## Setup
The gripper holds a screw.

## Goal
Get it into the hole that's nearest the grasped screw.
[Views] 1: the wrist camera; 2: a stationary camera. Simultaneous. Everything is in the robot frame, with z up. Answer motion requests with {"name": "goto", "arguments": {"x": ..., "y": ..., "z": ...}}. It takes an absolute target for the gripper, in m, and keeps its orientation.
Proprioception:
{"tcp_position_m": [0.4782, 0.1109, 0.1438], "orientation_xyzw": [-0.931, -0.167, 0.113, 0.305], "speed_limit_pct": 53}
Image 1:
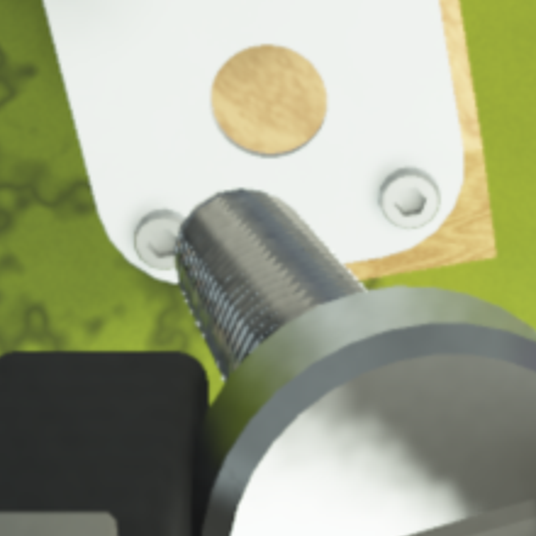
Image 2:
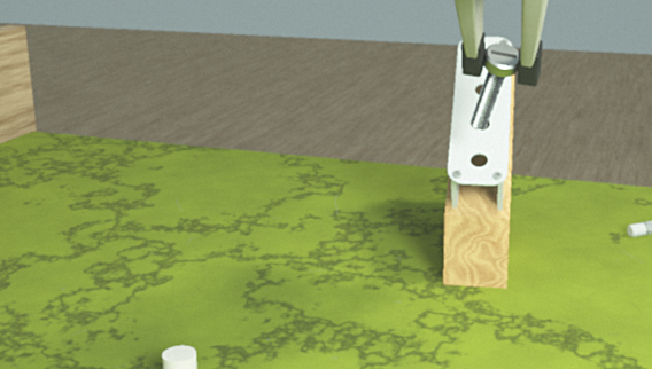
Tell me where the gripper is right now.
[0.4782, 0.1109, 0.1438]
